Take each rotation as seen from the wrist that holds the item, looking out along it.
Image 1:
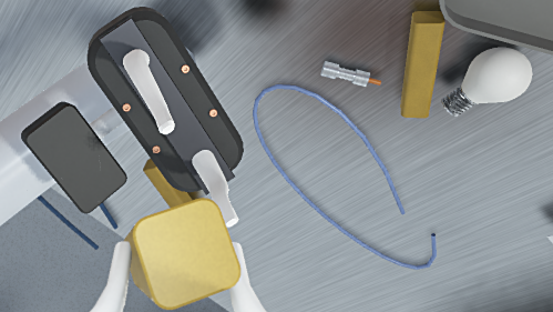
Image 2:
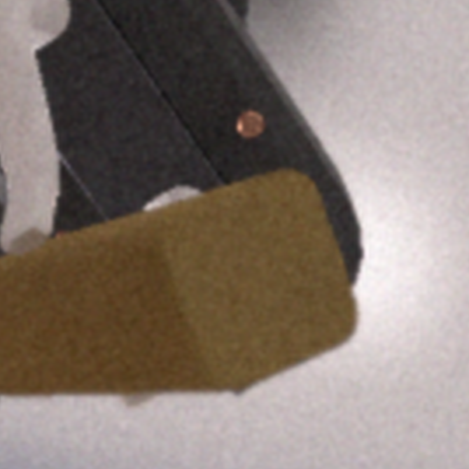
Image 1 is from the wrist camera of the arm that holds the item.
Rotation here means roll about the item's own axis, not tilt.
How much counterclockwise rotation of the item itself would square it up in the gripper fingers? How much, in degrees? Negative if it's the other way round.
-19.2
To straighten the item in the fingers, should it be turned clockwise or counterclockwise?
Clockwise
